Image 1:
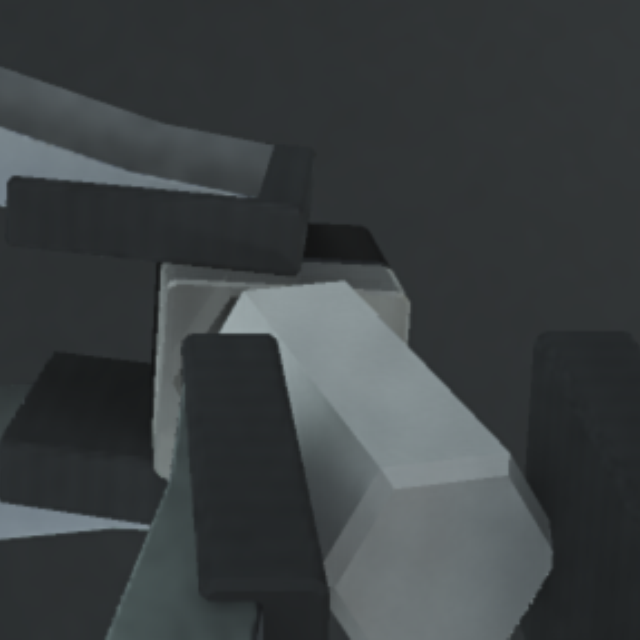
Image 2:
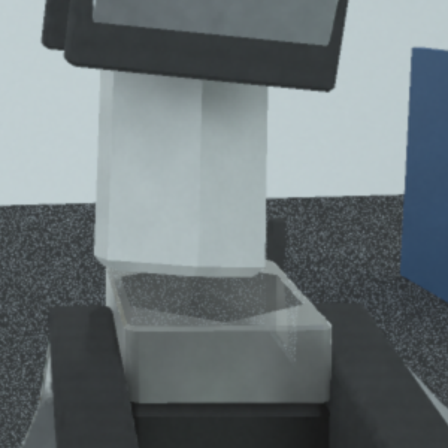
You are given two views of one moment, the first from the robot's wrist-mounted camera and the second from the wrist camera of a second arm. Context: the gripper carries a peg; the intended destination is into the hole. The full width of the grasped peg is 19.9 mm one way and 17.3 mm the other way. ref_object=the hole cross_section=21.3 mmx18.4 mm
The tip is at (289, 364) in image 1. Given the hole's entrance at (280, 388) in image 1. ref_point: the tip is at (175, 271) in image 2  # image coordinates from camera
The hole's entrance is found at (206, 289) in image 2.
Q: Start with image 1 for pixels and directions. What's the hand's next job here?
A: Tilt the peg's back end 11.7° left and 7.9° to the near side, pivoting on its tip. Turn it 4.0° clockwise, as seen from its back end. Move the peg 1 mm left and 3 mm to the far side. Then guide it straight in.
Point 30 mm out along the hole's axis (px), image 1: (320, 544)
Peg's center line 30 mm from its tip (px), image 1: (423, 541)
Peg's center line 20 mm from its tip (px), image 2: (179, 98)
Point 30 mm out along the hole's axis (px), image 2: (207, 26)
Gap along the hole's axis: 2 mm
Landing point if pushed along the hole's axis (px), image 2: (175, 289)
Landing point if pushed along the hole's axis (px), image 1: (286, 355)
